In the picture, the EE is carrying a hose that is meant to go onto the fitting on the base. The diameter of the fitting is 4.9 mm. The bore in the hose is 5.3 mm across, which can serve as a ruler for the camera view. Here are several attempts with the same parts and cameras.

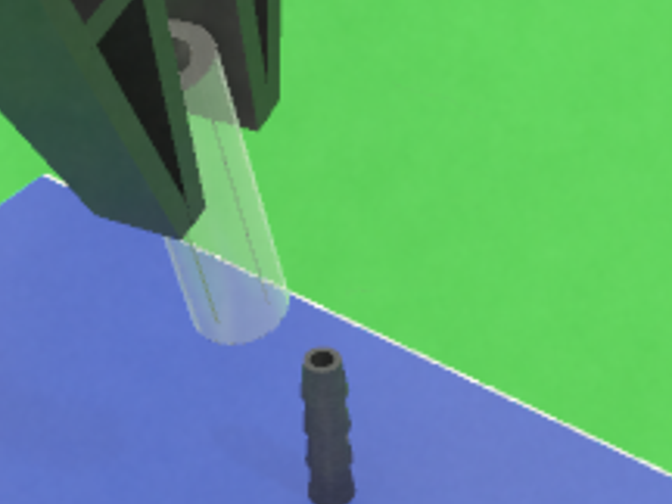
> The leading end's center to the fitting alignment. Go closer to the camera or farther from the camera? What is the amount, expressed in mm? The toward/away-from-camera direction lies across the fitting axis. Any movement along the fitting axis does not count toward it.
Farther, 5.3 mm

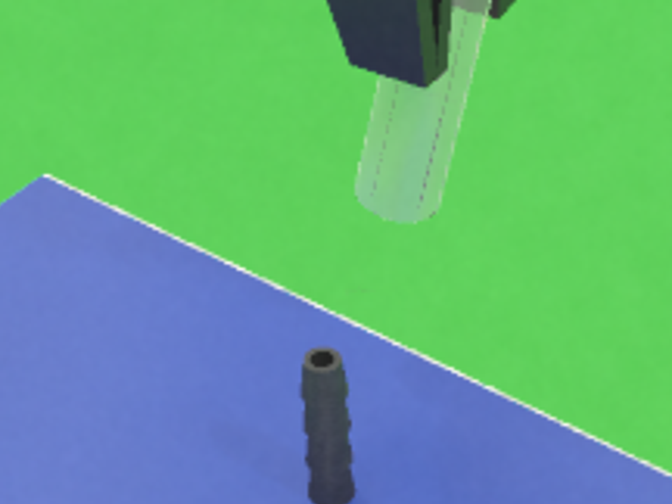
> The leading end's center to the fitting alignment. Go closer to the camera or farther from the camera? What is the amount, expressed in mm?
Closer, 22.7 mm

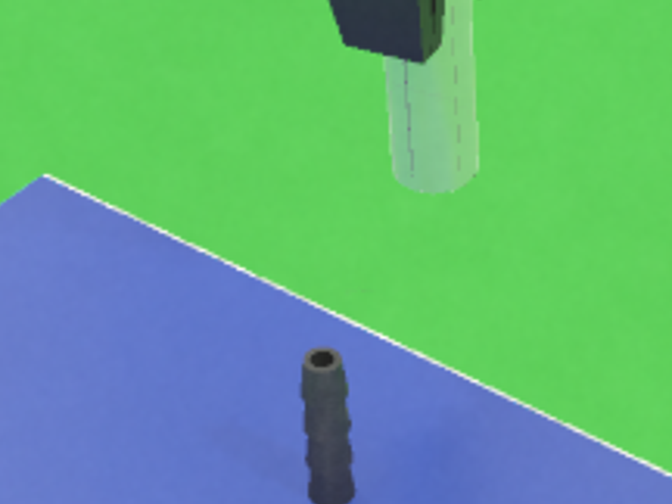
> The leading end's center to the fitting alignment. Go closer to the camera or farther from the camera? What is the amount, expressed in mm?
Closer, 26.1 mm

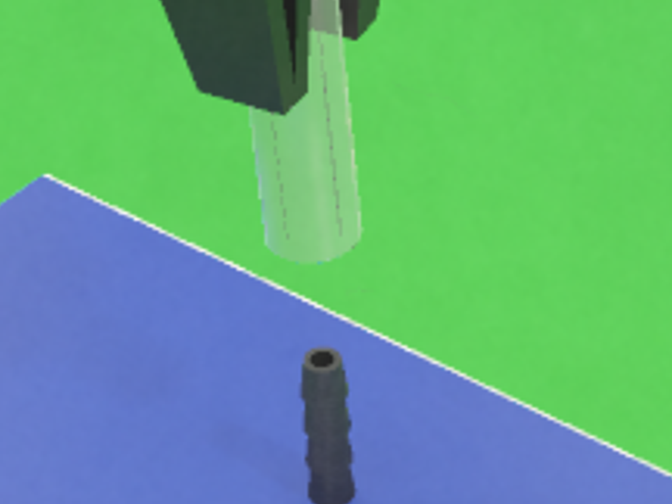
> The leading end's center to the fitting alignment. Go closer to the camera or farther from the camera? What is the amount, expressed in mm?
Closer, 2.9 mm
